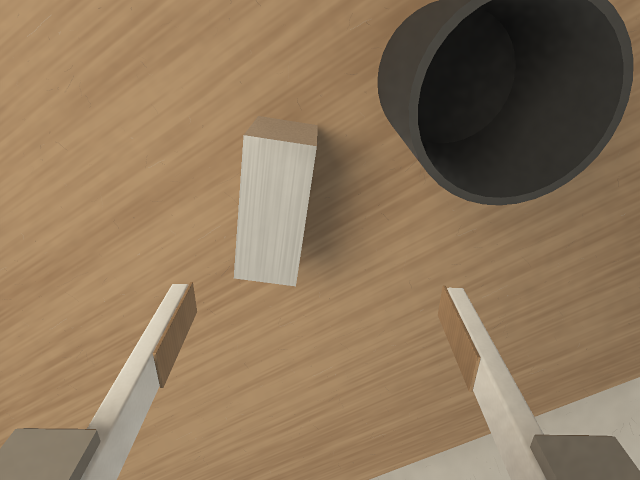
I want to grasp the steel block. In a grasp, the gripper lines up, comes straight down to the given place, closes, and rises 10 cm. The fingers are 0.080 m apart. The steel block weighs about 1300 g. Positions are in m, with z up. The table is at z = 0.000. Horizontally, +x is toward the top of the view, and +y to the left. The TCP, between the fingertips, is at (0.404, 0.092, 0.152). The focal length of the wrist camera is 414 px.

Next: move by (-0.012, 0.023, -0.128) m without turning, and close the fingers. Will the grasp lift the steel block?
Yes
